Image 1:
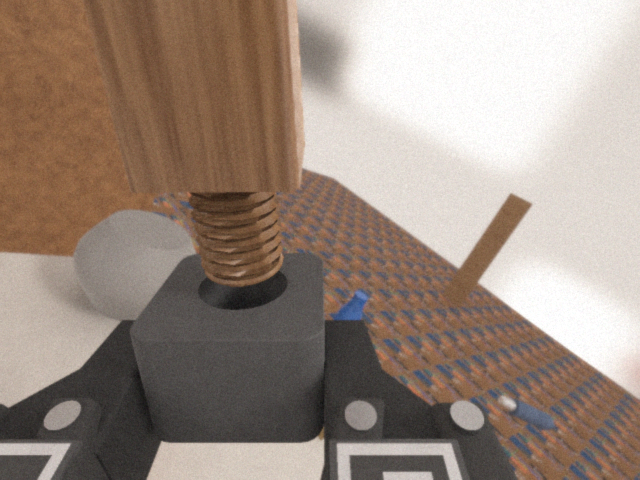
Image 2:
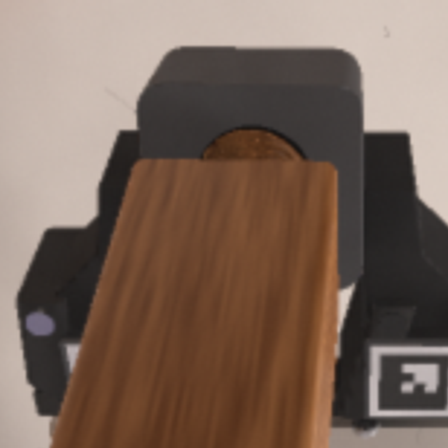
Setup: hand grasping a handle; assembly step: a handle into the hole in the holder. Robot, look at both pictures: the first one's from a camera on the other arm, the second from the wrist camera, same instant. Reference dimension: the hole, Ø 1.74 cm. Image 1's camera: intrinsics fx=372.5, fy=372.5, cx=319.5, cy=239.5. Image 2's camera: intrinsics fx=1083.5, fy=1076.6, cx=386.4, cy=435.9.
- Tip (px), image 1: (244, 264)
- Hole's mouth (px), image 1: (243, 284)
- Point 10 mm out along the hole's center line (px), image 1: (239, 238)
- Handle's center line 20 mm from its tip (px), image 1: (230, 167)
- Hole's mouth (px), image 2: (255, 184)
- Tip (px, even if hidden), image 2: (253, 180)
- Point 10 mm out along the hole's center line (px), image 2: (250, 208)
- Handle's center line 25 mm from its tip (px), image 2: (237, 267)
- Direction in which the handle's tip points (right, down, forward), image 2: [-0.02, -0.62, 0.78]
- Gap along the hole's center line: 3.6 mm
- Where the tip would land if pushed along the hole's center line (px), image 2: (254, 172)
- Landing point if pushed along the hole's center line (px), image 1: (245, 279)
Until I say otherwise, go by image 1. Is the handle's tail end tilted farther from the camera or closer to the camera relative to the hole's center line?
Closer
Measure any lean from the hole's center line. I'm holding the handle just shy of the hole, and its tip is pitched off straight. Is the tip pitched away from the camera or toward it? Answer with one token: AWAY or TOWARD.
AWAY
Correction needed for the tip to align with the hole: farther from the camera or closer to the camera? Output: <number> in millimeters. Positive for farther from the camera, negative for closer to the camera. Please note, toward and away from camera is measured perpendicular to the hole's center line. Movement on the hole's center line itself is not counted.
-1.9
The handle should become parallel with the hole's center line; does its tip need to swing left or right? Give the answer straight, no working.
Left
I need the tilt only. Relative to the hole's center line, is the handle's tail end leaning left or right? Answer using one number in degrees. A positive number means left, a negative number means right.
+2
